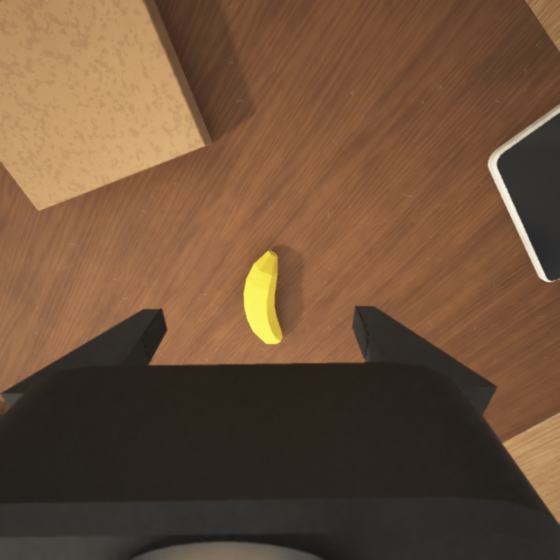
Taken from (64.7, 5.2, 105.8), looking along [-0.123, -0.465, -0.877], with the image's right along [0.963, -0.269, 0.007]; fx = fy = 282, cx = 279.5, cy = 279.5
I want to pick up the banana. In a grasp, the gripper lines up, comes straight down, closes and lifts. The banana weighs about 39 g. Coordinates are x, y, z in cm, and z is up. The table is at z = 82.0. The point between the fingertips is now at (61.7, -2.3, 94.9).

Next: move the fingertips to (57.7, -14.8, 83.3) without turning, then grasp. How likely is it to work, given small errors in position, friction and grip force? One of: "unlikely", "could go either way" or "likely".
unlikely

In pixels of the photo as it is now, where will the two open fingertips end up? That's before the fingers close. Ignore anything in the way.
(222, 353) and (307, 352)

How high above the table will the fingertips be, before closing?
1.3 cm

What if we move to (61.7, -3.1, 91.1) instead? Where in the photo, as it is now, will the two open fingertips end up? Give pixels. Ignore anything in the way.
(192, 292) and (340, 290)

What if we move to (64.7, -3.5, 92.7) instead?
(239, 300) and (402, 298)
